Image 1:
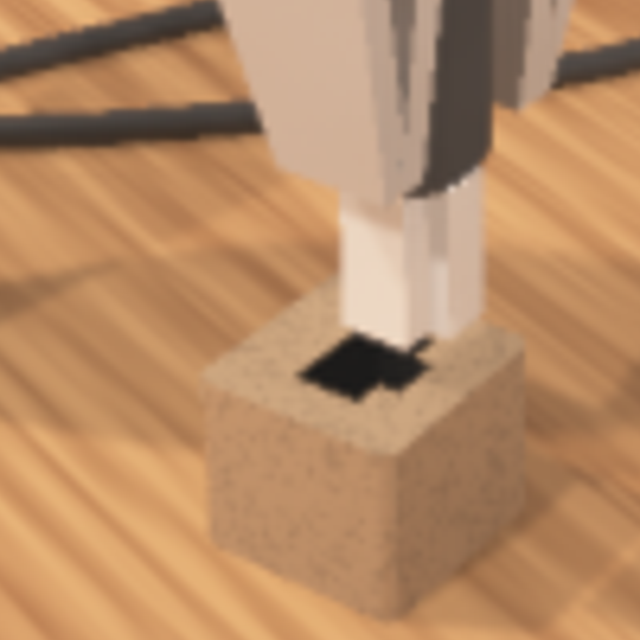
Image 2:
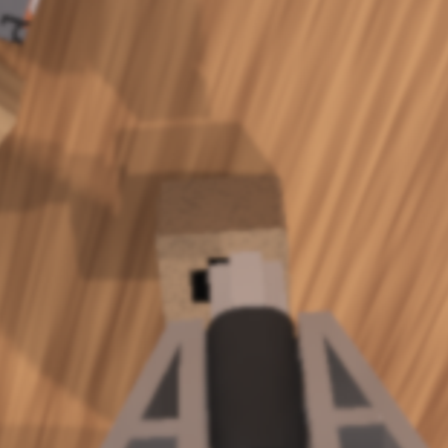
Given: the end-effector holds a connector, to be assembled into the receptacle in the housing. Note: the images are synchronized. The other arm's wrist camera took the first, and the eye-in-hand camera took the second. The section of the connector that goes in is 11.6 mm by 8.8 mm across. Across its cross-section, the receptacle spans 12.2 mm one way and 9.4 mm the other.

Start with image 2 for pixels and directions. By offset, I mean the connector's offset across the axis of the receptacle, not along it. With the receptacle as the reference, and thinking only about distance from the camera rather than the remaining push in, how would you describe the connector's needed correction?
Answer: Further from the camera
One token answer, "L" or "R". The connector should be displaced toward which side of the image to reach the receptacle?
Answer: L
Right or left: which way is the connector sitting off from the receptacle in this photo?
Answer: right
